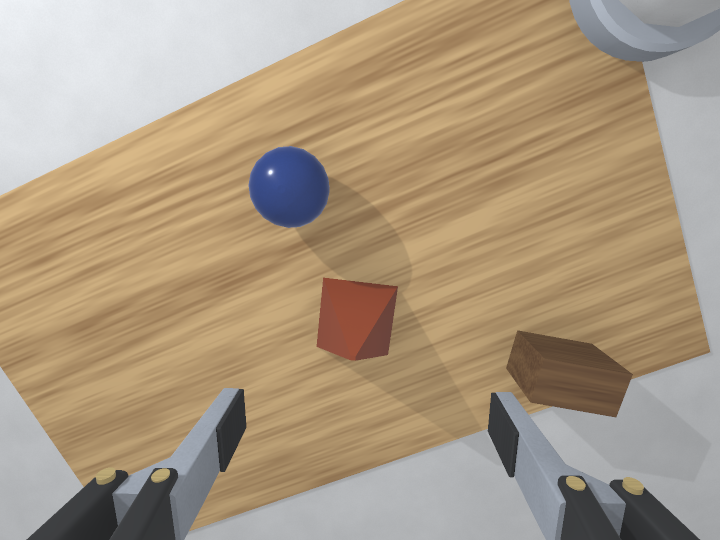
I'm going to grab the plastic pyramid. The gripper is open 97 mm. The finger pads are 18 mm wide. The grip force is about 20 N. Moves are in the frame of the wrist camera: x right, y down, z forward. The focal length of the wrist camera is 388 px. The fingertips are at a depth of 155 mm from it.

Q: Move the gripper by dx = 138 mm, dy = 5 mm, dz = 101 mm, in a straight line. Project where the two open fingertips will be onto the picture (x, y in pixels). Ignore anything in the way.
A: (498, 361) and (647, 363)

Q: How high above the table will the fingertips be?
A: 7 mm

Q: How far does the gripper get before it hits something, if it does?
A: About 113 mm

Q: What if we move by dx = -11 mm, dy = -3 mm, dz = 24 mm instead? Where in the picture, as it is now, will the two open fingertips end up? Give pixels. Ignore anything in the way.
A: (236, 382) and (447, 385)

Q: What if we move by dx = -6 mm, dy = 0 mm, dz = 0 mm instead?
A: (230, 408) and (474, 411)
